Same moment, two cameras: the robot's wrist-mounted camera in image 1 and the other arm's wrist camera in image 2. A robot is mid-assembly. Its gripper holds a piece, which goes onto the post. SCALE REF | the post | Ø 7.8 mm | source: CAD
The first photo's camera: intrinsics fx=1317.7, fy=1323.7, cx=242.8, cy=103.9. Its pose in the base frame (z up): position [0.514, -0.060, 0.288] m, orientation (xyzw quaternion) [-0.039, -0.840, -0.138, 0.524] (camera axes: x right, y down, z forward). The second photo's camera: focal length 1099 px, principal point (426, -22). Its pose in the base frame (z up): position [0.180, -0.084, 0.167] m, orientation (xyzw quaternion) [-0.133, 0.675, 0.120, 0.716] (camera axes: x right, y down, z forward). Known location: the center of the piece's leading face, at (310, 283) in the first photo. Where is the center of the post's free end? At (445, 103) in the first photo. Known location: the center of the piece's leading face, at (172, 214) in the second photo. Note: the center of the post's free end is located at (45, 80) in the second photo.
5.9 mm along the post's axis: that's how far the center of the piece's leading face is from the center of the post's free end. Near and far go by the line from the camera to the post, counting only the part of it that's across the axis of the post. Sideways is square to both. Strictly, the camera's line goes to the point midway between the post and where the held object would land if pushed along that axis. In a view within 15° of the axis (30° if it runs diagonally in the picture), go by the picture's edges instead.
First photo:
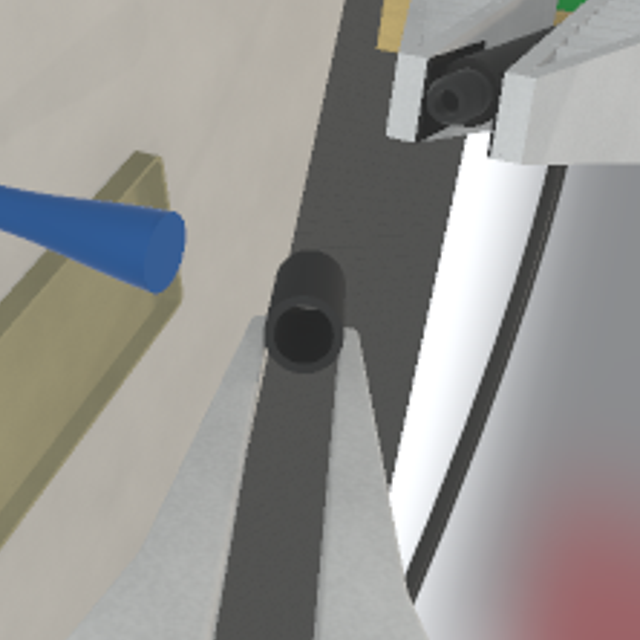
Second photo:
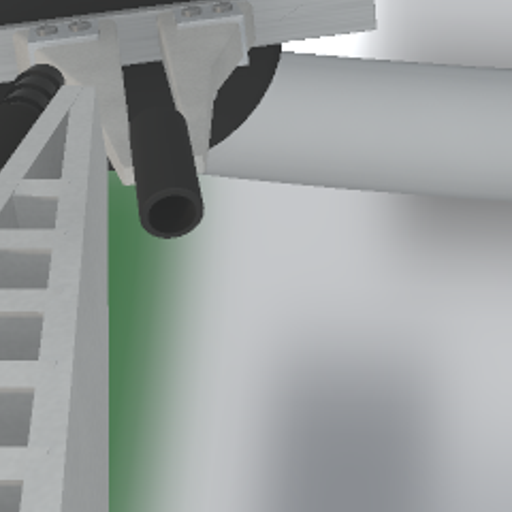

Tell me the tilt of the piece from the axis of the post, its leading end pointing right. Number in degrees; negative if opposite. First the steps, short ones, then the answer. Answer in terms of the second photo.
Leading end at (172, 214)
20 mm back along its center line: (160, 146)
If it were straight, that would be at (195, 145)
The difference has a component of 31.3 px left
At about 5.41 px/mm, that's 31.3 / 5.41 = 5.8 mm
Its back end leans asin(5.8 / 20) = 17° that way, so its leading end points right
Answer: 17
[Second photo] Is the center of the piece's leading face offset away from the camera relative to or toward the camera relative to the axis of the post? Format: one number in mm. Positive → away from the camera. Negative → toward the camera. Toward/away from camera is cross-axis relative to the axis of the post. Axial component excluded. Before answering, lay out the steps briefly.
The second photo: leading end at (172, 214), post at (45, 80)
The first photo: leading end at (310, 283), post at (445, 103)
Let g be the gap along the axis, d the offset away from the second photo's camera, and s the offset to the right in the second photo
s ≈ 27.1 mm
In the second photo it looks -10.1 mm out along the axis: 0.6 g - 0.79 d + 0.1 s = -10.1
In the first photo it looks 16.4 mm across the axis (down is positive): 0.99 d - 0.15 s = 16.4
Solving: g = 5.9 mm, d = 20.7 mm
Answer: 20.7
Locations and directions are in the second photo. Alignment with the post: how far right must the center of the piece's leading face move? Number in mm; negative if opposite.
-27.1
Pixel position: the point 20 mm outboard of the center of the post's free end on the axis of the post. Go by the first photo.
(409, 120)
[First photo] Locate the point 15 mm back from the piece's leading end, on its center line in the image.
(306, 312)
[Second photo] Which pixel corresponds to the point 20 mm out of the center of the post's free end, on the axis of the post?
(82, 17)
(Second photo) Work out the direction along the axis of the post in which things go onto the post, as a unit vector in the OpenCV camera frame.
[-0.01, 0.45, -0.89]
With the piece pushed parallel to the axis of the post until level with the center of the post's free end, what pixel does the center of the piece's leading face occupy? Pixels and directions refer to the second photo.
(164, 237)
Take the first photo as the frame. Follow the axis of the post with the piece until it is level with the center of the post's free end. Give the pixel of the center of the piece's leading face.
(323, 274)
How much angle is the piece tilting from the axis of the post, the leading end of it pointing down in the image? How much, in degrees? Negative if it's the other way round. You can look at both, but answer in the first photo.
-11
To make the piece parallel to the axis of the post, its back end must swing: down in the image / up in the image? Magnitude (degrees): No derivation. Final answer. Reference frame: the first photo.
11° up
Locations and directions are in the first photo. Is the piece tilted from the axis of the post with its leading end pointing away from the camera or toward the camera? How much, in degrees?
15° away
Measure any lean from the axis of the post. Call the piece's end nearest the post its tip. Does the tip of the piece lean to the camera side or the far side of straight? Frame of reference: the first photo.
It leans to the far side, by 15°.
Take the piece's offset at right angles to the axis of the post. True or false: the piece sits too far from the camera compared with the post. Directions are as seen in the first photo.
True
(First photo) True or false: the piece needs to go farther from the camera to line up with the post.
False
